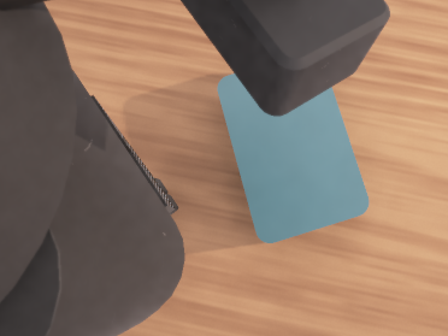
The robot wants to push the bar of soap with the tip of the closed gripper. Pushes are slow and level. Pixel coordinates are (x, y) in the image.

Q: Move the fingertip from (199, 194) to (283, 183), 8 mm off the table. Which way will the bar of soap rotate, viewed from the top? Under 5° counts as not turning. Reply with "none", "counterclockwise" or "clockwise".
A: counterclockwise
